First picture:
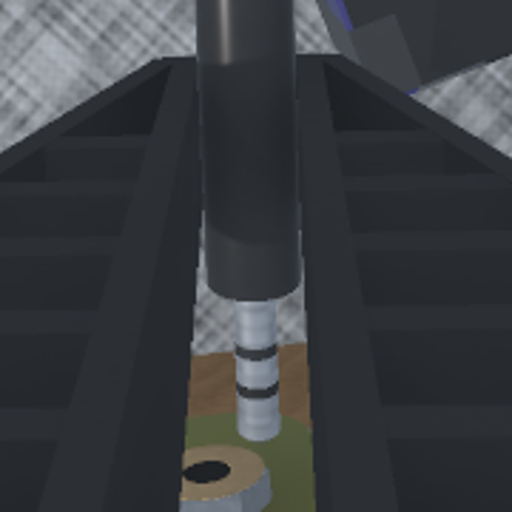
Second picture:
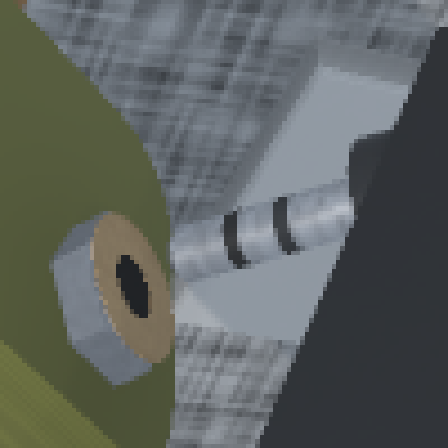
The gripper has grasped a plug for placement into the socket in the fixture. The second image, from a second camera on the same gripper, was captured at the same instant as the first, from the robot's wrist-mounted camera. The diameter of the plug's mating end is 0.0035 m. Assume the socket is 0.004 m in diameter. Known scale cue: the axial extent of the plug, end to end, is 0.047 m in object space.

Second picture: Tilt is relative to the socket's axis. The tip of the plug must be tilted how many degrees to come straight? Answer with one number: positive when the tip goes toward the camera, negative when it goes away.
+2°

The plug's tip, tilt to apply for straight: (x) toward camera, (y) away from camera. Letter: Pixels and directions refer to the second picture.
x

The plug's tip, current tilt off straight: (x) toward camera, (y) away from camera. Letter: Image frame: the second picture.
y

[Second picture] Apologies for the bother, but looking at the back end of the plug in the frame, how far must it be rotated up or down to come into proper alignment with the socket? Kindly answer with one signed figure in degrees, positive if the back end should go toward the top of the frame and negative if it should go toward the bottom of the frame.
+8°

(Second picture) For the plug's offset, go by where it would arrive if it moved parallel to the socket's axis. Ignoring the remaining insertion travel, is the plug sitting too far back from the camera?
Yes.

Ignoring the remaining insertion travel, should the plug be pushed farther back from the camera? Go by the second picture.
No.
